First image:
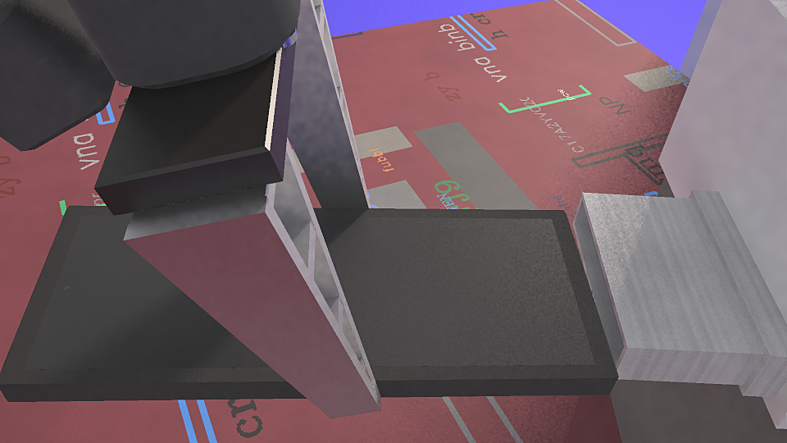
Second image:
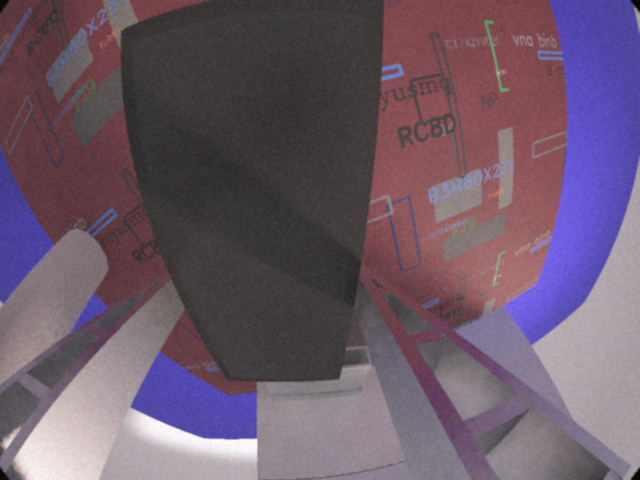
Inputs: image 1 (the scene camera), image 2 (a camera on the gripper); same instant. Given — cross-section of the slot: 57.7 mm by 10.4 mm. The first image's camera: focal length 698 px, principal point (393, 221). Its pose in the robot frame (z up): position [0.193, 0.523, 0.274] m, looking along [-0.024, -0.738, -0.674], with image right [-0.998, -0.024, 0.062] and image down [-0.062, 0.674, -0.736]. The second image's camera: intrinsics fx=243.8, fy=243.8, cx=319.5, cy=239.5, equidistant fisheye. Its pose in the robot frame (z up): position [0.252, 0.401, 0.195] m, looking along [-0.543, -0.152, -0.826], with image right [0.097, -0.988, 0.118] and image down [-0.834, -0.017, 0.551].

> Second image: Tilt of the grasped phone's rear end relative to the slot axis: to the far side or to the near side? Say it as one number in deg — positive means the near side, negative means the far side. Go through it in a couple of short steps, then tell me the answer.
If it were straight, the grasped phone would be seen about 25° from end-on
It's seen about 25° from end-on
Its rear end leans 25 - 25 = 0°
So: 0

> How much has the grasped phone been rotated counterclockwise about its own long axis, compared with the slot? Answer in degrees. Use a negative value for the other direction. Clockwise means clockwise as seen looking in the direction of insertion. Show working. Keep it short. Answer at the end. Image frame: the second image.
Across its tip, its midline runs from (230, 374) to (336, 373)
Matched to the slot, that would run from (229, 376) to (336, 372)
So it's rolled about 2° clockwise
So: -2

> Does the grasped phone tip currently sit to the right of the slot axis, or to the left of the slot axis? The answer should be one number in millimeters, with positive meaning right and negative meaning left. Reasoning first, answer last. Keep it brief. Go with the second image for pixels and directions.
Tip at (282, 376), slot at (317, 359)
Gap along the axis ≈ 10.2 mm
Pushed straight in, it lands at (283, 384)
Its miss has a component of 33.2 px left
Scale that way ≈ 1.87 px/mm
Offset = 33.2 / 1.87 = 17.8 mm
So: -17.8

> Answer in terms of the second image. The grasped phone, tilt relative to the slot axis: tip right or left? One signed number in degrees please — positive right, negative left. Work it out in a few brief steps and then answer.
Tip at (282, 376)
50 mm back along its center line: (268, 313)
If it were straight, that would be at (278, 313)
The difference has a component of 9.7 px left
At about 2.99 px/mm, that's 9.7 / 2.99 = 3.2 mm
Its rear end leans asin(3.2 / 50) = 4° that way, so its tip points right
So: 4

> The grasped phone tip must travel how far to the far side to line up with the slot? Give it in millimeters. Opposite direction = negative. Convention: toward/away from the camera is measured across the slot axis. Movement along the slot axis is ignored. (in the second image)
16.8

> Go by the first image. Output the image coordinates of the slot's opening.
(596, 277)

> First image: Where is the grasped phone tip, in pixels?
(587, 293)

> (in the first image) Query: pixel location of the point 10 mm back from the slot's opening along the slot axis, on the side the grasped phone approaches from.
(562, 275)

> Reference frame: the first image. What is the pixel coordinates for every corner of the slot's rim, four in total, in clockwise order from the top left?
(582, 199), (624, 346), (613, 370), (574, 223)

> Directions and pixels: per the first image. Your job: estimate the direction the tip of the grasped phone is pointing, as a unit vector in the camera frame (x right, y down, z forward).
[1.00, 0.01, 0.08]

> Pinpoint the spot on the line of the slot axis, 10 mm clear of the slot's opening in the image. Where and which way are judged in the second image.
(319, 350)

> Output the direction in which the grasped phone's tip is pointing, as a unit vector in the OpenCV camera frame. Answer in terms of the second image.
[-0.02, 0.83, 0.55]

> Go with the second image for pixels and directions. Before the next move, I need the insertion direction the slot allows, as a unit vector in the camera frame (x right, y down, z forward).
[-0.09, 0.83, 0.54]

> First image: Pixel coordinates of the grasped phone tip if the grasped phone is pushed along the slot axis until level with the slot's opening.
(626, 295)

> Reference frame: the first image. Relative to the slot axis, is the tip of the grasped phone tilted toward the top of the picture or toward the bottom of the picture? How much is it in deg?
Up, 3 deg

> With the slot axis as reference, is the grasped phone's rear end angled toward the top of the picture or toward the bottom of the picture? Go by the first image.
Down

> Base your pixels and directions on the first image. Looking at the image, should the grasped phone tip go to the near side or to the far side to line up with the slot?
Far side

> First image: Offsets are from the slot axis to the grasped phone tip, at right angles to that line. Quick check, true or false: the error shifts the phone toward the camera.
True
